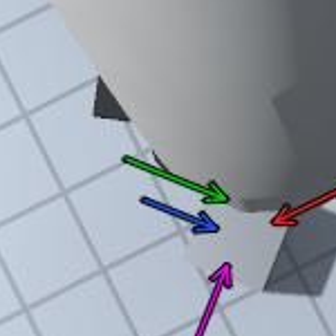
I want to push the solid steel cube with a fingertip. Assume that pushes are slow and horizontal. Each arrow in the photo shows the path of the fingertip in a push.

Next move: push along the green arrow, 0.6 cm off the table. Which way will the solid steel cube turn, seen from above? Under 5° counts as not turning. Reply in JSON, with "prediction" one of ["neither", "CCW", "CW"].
{"prediction": "CW"}
